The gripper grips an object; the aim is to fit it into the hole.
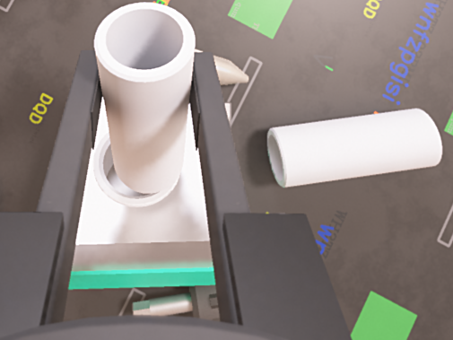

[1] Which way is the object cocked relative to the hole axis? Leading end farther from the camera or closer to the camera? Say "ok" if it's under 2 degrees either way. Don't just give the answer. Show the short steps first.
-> If it were straight, the object would be seen about 27° from end-on
It's seen about 24° from end-on
Its rear end leans 27 - 24 = 3° closer to the camera, so its leading end points farther from the camera
Answer: farther
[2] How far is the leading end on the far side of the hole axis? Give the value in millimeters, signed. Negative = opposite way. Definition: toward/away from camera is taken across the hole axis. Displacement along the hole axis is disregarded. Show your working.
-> Leading end at (148, 157), hole at (137, 159)
Gap along the axis ≈ 9.7 mm
Pushed straight in, it lands at (148, 167)
Its miss has a component of 7.3 px closer to the camera
Scale that way ≈ 1.95 px/mm
Offset = 7.3 / 1.95 = 3.7 mm
Answer: -3.7
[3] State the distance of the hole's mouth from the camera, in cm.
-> 24.0 cm
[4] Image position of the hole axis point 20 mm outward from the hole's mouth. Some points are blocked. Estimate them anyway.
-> (137, 139)
